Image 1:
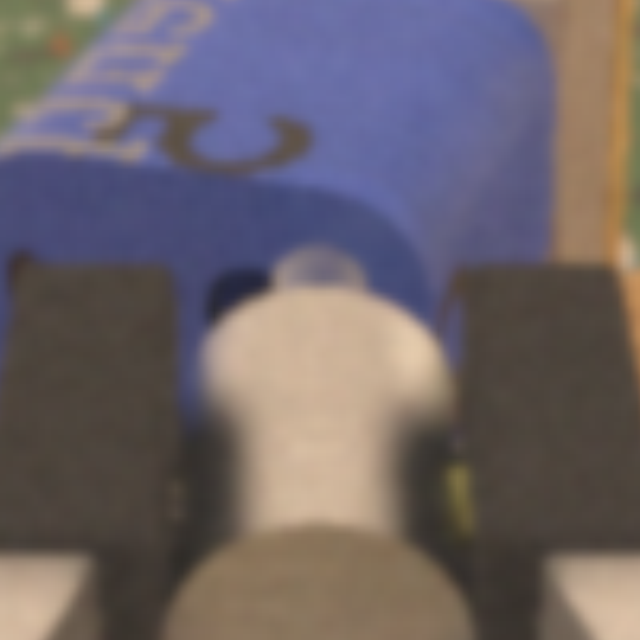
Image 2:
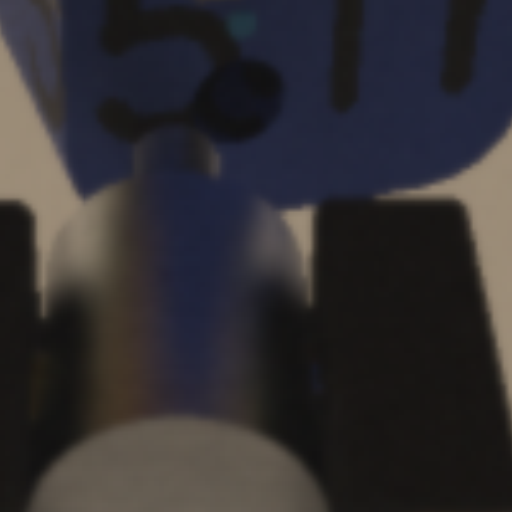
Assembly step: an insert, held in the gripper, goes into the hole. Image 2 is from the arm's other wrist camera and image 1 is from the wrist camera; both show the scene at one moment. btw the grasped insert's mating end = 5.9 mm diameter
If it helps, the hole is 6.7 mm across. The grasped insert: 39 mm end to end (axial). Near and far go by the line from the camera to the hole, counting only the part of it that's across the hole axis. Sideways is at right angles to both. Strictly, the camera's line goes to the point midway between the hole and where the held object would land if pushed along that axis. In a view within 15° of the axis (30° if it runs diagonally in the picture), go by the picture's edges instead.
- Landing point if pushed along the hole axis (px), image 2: (170, 153)
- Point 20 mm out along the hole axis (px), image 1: (150, 463)
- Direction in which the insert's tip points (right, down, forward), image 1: [0.00, -0.36, 0.93]
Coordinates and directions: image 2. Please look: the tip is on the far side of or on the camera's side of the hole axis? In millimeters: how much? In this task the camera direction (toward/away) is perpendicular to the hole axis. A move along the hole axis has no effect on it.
0.9 mm to the far side
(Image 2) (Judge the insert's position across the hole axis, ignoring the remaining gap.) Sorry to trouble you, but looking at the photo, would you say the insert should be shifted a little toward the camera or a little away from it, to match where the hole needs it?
toward
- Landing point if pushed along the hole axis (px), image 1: (322, 278)
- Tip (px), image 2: (174, 160)
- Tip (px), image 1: (318, 284)
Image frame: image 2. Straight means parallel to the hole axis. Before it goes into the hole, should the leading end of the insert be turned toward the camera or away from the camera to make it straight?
toward
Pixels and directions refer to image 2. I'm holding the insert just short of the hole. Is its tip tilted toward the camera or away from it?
Away from the camera.
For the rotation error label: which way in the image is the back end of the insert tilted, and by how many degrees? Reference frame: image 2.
Left, 14°
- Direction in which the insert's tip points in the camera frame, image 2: [-0.02, -0.62, 0.79]
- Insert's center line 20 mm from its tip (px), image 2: (176, 331)
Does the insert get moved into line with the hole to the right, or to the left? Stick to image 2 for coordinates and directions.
right
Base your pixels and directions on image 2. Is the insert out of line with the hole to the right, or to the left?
left
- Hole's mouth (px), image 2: (238, 101)
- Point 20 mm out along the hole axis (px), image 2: (339, 268)
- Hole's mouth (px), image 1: (252, 313)
